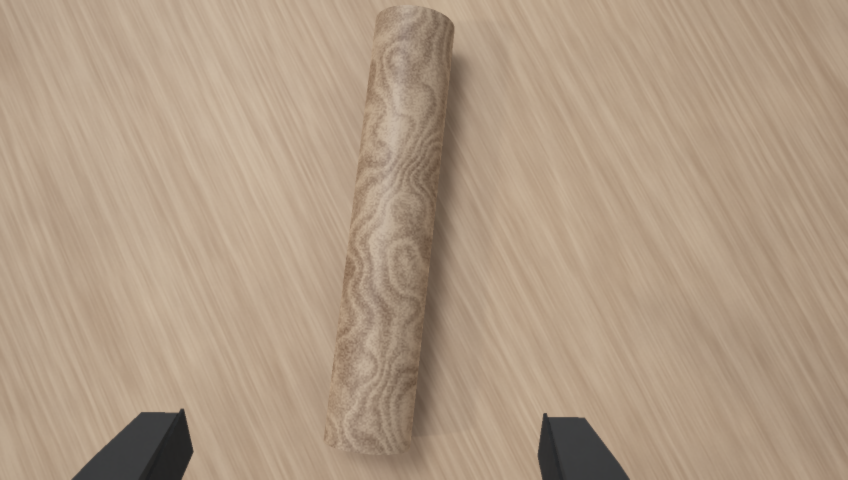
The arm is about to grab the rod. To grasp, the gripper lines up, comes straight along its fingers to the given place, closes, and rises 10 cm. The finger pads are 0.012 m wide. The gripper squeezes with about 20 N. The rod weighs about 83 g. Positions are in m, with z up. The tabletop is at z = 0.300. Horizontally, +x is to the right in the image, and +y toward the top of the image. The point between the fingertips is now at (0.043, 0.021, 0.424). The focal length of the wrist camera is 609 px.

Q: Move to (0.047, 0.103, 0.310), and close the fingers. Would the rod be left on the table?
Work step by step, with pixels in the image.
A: Open fingertips: (315, 173) and (491, 176)
Their height above the table: 0.010 m
Way in: clear.
The fingers overlap it by 0.032 m from their tips.
Width at the pads: 0.034 m
Once gripped, the pads press on it about 5° from head-on.
Weight: about 83 g
Center of mass: (392, 225)
The pads can hold that.
Answer: No.
